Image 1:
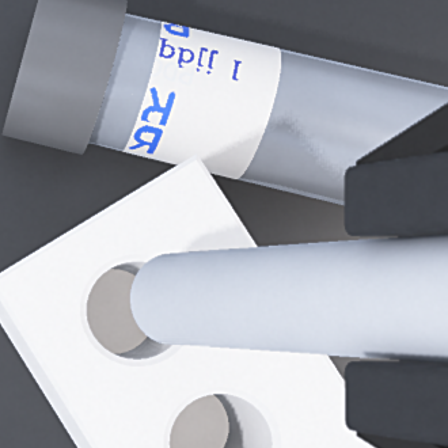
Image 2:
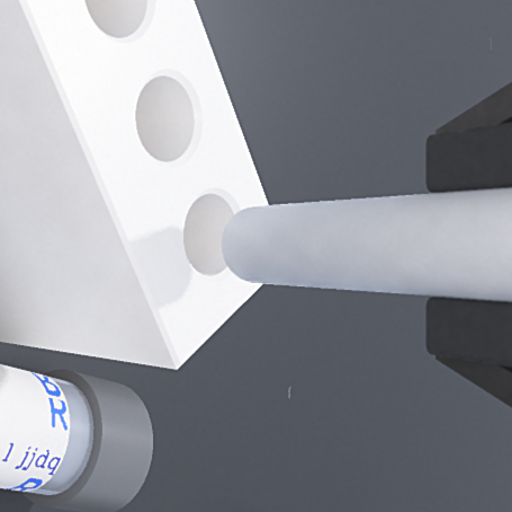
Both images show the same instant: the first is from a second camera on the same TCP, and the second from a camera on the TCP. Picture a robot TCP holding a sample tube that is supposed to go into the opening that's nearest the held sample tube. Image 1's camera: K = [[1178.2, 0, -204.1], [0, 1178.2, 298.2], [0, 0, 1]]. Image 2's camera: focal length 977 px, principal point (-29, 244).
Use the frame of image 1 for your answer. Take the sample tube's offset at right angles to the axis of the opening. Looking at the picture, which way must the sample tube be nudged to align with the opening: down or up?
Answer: Down
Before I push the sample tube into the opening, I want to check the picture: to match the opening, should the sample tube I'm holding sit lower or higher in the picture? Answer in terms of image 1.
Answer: lower
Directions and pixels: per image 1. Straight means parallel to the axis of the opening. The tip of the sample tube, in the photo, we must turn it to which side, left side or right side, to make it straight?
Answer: right
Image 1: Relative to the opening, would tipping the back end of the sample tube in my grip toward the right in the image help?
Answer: No
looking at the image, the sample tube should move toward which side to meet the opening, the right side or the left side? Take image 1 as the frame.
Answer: the left side
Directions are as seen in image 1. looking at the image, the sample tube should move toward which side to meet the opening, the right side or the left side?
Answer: the left side
